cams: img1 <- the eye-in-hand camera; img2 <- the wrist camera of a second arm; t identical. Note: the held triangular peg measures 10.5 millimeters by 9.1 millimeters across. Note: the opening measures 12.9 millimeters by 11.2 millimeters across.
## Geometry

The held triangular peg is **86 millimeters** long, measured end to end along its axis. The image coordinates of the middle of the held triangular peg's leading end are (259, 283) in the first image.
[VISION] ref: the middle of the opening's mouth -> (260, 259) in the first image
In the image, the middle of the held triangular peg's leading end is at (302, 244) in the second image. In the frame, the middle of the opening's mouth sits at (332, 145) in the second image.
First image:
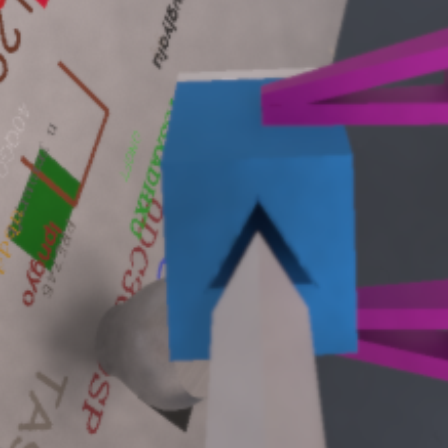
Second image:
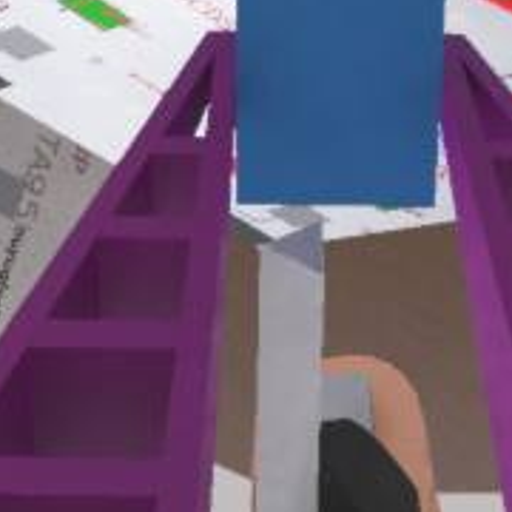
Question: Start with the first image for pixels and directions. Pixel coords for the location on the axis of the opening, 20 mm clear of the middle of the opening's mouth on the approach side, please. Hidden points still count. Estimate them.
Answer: (263, 330)

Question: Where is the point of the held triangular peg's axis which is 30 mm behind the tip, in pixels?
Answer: (264, 421)

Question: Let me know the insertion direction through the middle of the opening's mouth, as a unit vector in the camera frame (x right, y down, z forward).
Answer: [-0.04, -0.13, 0.99]

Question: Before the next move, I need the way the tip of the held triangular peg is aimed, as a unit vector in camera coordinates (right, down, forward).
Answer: [-0.04, -0.12, 0.99]

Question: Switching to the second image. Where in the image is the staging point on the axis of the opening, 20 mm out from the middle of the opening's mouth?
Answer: (329, 266)

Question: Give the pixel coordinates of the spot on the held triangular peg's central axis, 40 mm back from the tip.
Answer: (296, 466)

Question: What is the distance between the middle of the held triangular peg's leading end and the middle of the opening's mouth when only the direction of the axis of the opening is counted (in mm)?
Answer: 17 mm

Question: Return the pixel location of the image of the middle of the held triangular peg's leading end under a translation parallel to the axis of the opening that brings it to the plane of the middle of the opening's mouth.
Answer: (304, 144)

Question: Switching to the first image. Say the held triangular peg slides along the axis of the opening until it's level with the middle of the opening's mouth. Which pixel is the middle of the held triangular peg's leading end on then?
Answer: (257, 228)

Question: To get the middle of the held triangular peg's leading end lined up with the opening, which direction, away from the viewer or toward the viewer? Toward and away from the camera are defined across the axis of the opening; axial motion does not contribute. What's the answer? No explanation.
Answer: away

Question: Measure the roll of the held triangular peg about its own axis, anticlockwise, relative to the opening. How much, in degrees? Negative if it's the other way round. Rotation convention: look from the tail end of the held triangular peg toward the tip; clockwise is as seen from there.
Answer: 0.0
